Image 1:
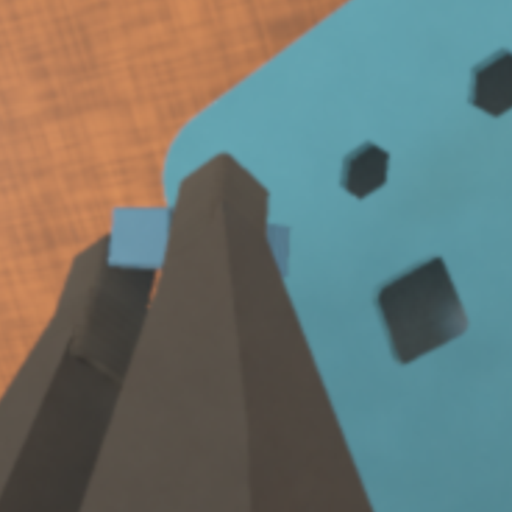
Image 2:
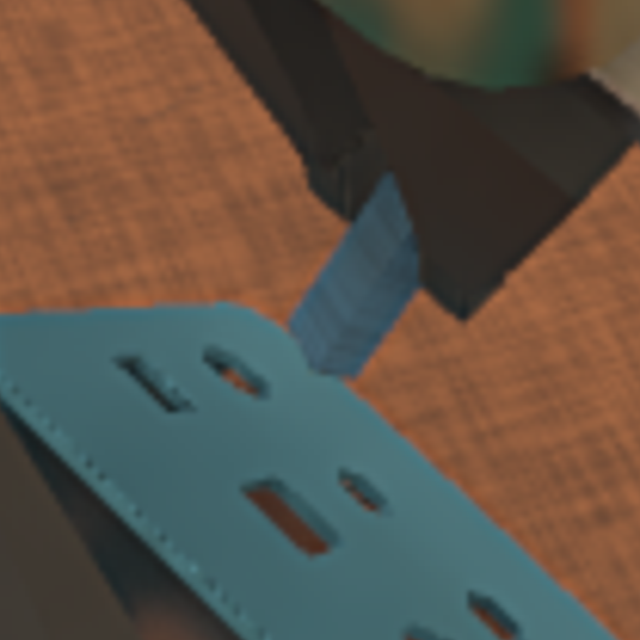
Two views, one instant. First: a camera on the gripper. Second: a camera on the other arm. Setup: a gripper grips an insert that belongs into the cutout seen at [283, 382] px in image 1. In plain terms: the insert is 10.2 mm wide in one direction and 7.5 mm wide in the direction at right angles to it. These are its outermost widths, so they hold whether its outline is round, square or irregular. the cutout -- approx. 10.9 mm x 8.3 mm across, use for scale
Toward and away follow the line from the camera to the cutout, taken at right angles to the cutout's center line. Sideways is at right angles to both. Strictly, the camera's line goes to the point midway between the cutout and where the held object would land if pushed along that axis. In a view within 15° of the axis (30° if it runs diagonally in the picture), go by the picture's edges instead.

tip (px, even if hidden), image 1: [262, 251]
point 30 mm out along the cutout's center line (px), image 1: [153, 359]
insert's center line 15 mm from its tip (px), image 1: [203, 244]
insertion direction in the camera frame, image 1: [0.57, 0.31, 0.76]
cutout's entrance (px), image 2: [154, 382]
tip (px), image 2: [318, 353]
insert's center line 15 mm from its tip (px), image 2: [374, 272]
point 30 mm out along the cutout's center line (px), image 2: [280, 208]
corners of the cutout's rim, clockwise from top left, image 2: [112, 357], [141, 354], [195, 406], [167, 410]
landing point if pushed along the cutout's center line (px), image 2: [259, 430]
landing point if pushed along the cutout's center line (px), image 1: [314, 270]
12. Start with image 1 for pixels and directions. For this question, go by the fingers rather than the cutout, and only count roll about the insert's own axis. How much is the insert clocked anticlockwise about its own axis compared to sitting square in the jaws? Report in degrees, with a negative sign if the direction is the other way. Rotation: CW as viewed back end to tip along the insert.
-29
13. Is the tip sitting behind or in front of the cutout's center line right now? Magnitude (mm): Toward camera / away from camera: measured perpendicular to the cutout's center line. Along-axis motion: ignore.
0.3 mm in front
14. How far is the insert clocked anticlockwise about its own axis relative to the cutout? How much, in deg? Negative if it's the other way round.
-29
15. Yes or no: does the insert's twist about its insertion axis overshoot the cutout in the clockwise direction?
Yes
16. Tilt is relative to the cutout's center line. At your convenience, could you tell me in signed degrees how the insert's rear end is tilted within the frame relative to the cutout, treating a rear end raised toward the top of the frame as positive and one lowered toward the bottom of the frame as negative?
-8°
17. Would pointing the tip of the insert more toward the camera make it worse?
No
